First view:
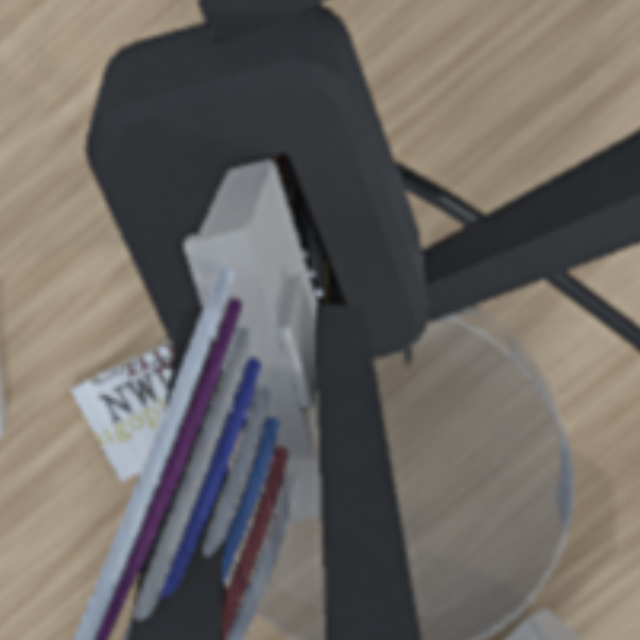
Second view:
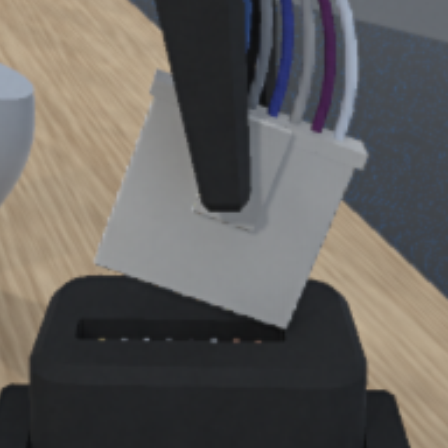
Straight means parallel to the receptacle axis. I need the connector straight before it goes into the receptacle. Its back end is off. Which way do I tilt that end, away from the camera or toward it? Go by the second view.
Away from the camera.
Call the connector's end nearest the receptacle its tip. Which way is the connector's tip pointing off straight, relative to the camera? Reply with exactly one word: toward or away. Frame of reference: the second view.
away
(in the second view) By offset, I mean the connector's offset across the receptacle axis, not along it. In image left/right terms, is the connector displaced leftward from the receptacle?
No
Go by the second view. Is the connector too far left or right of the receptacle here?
right
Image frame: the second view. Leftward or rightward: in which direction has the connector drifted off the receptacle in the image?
Rightward
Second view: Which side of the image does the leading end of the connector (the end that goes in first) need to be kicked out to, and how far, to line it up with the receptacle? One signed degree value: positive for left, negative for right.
-19°
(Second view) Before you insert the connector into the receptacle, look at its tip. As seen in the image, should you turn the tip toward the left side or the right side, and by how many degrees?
The right side, 19 degrees
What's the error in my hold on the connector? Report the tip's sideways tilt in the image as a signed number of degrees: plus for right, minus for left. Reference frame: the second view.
-19°
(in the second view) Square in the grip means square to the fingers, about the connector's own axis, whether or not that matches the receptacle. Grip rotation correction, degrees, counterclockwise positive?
-17°
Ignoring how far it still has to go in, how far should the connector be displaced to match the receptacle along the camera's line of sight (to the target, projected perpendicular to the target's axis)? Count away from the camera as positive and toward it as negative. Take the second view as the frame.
-1 mm
